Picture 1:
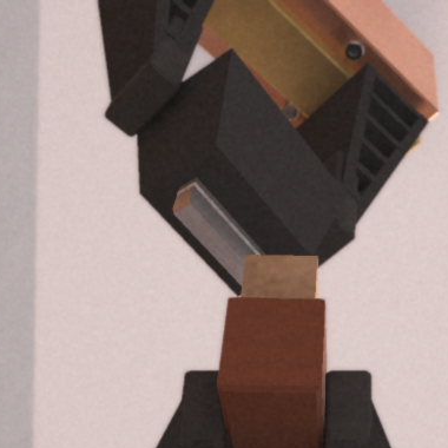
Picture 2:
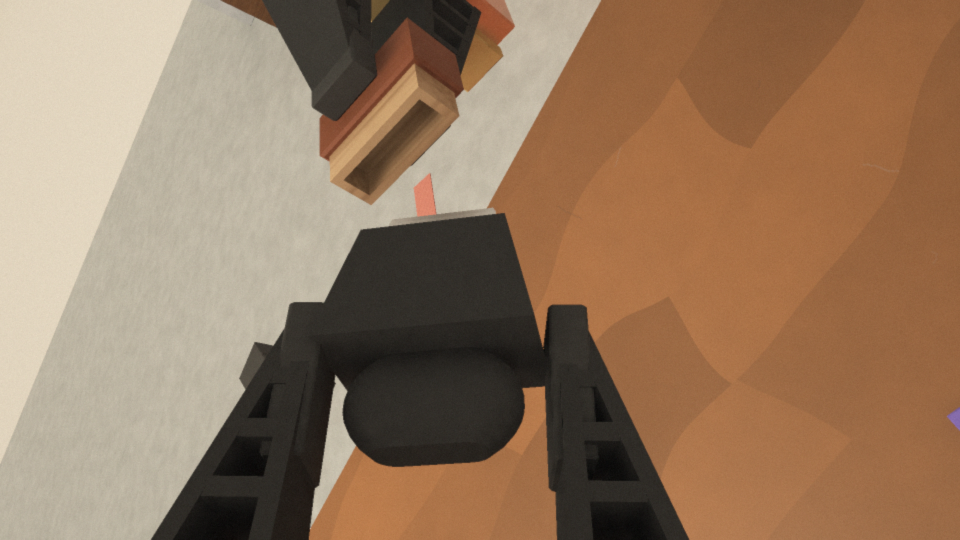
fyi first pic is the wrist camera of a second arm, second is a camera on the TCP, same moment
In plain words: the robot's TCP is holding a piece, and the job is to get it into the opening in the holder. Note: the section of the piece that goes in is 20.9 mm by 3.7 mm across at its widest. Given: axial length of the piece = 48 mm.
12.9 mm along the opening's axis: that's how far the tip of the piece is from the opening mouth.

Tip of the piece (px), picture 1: (221, 251)
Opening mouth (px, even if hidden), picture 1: (286, 313)
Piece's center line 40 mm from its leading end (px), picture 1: (250, 134)
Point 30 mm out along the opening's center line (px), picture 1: (296, 179)
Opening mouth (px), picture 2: (393, 149)
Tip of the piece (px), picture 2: (444, 219)
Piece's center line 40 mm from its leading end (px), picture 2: (433, 407)
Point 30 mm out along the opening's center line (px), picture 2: (405, 253)
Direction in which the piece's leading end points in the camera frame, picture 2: [0.02, -0.80, 0.59]
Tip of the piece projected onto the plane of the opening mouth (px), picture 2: (437, 178)
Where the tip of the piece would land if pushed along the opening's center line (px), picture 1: (212, 312)
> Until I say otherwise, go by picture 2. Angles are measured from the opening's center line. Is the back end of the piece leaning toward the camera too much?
No
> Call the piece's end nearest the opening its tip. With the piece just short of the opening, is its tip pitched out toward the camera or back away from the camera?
Out toward the camera
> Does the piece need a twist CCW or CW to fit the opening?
It needs a 34.8° twist CCW.
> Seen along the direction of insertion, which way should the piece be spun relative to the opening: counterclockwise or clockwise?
It should be spun counterclockwise.
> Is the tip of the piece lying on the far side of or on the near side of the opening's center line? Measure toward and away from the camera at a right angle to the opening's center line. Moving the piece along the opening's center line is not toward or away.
Far side
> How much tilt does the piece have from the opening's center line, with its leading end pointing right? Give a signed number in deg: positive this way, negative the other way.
9.9
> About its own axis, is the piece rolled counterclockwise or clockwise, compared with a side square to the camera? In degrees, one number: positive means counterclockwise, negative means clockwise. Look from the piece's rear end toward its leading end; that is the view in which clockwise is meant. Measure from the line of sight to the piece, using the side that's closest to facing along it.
15.5
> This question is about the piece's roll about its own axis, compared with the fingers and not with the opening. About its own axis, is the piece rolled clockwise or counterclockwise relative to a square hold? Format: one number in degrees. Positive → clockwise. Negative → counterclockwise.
-10.7
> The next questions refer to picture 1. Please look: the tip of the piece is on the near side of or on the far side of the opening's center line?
Far side
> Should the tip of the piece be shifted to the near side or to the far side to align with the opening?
Near side
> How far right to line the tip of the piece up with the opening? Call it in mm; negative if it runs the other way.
11
